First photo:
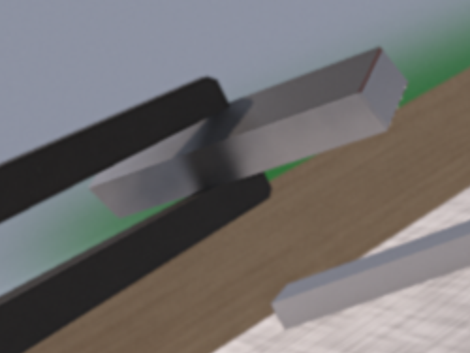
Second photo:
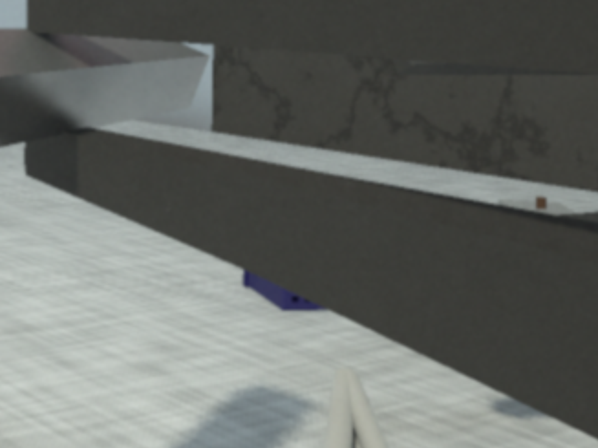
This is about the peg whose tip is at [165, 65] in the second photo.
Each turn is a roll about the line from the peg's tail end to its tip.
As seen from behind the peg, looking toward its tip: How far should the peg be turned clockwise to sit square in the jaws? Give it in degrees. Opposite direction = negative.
-21
